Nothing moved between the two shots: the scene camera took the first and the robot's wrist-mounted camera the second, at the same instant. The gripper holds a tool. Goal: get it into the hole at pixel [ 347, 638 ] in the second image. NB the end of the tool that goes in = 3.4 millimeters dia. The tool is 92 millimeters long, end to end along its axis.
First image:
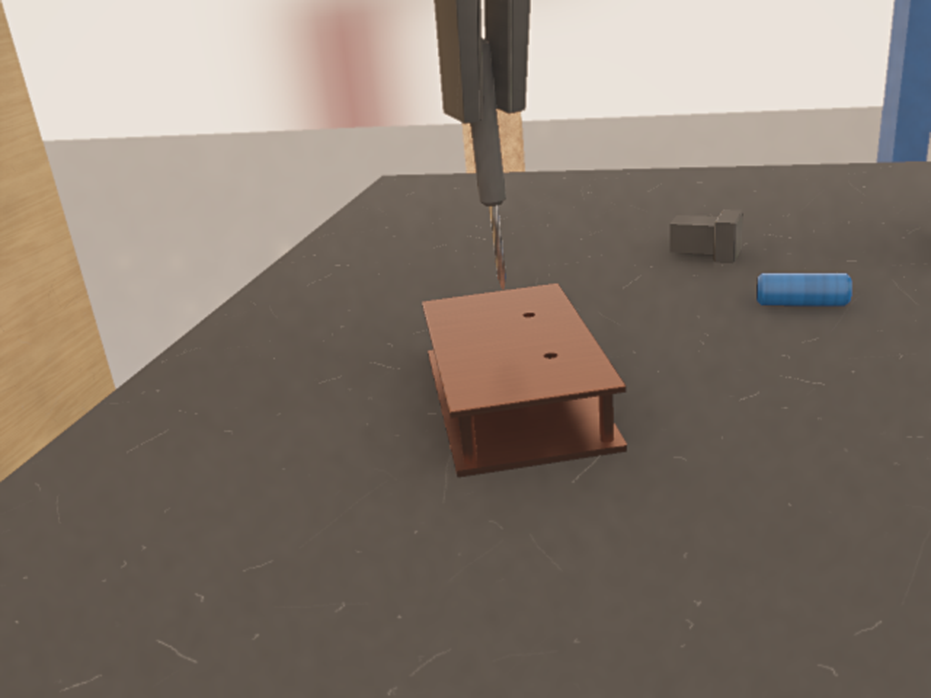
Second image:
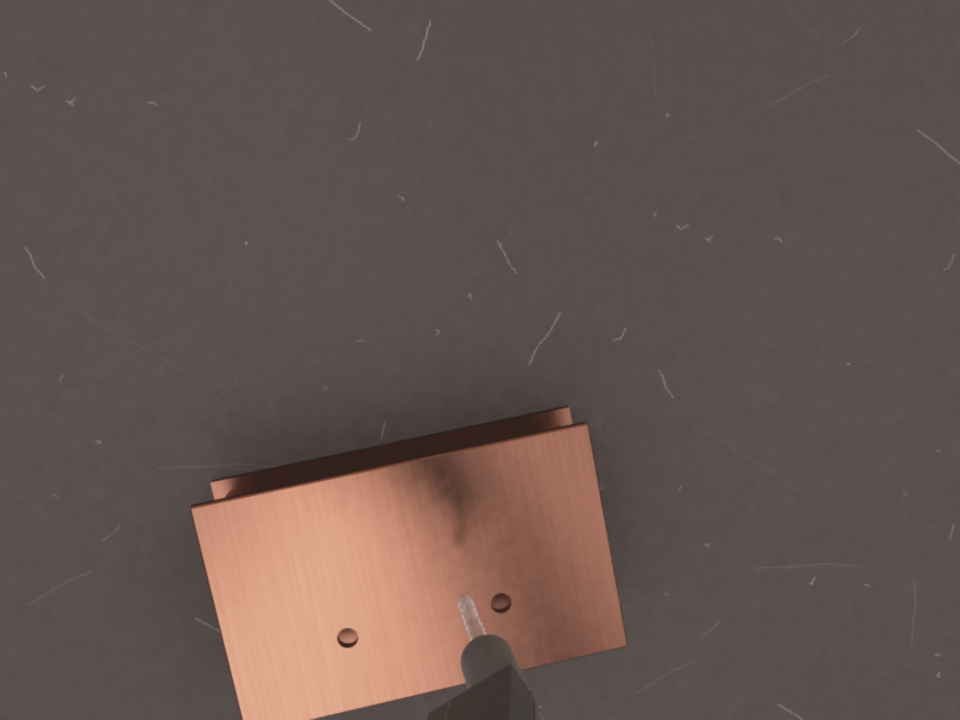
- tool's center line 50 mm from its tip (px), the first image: (488, 159)
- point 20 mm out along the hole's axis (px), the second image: (342, 677)
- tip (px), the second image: (462, 594)
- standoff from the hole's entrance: 15.8 mm
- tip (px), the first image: (503, 290)
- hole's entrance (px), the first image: (550, 355)
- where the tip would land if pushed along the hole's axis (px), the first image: (506, 327)
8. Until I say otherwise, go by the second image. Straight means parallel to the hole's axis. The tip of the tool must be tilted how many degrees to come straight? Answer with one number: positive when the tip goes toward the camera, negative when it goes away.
+2°
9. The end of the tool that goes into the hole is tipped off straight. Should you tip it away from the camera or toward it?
toward
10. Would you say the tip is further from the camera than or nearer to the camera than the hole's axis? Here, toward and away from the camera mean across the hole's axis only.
nearer
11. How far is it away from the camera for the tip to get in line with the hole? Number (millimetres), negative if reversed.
+16.2
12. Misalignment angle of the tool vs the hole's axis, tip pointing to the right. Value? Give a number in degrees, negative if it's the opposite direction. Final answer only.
-3
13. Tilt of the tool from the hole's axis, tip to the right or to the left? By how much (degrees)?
left, 3 deg
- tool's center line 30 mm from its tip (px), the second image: (482, 648)
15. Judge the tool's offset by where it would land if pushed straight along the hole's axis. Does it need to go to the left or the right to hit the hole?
left
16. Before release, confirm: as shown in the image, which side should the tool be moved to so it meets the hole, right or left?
Left
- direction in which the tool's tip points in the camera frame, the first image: [0.12, 0.92, 0.37]
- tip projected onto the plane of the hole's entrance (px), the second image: (457, 570)
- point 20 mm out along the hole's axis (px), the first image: (547, 304)
